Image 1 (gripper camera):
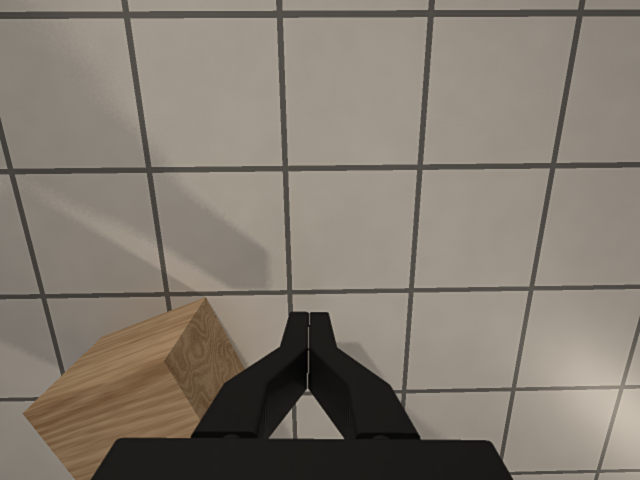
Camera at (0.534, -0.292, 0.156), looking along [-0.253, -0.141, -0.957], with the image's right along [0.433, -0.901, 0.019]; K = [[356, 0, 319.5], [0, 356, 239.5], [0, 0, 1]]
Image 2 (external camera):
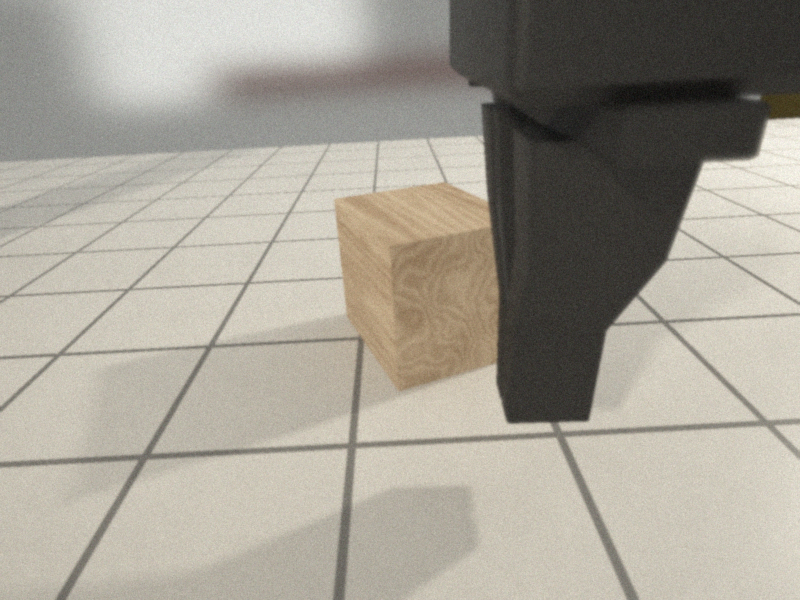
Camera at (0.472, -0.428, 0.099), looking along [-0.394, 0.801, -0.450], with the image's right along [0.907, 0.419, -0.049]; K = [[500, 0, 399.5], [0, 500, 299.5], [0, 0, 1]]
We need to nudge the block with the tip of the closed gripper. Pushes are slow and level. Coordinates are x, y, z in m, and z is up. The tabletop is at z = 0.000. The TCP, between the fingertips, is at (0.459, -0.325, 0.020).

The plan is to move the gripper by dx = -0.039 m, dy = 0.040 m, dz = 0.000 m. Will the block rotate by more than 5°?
No.

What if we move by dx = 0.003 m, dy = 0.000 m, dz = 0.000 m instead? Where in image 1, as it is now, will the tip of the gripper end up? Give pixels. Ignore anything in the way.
(311, 326)

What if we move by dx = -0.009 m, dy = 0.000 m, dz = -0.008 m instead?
(300, 338)

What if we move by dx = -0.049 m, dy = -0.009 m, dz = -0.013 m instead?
(283, 401)

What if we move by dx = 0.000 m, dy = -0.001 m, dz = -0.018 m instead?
(311, 312)

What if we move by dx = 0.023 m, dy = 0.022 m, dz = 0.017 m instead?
(280, 283)
